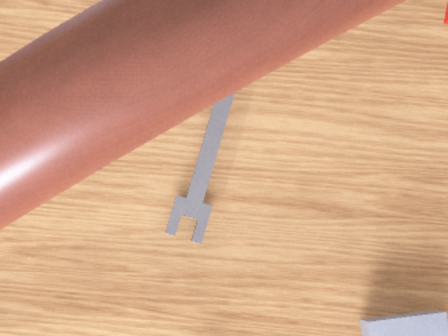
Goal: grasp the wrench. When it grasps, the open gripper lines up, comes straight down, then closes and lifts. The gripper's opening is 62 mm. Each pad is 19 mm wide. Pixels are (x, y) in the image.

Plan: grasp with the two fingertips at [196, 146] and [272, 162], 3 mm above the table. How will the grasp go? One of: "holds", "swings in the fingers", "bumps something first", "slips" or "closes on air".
holds
